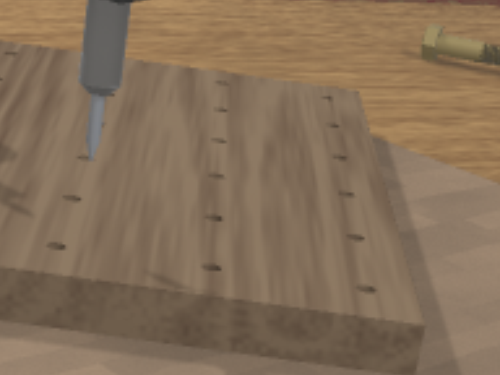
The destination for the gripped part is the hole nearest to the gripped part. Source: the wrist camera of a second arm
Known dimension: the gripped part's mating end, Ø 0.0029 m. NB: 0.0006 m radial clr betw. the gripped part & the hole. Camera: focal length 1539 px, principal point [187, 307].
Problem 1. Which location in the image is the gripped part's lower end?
[90, 161]

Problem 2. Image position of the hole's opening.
[56, 246]

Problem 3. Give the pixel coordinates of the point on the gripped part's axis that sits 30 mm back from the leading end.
[108, 12]

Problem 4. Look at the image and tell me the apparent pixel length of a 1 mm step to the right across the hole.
5.0

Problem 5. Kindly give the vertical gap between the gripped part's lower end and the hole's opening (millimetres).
17.2 mm

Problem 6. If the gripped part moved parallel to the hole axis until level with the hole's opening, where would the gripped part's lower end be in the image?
[81, 241]
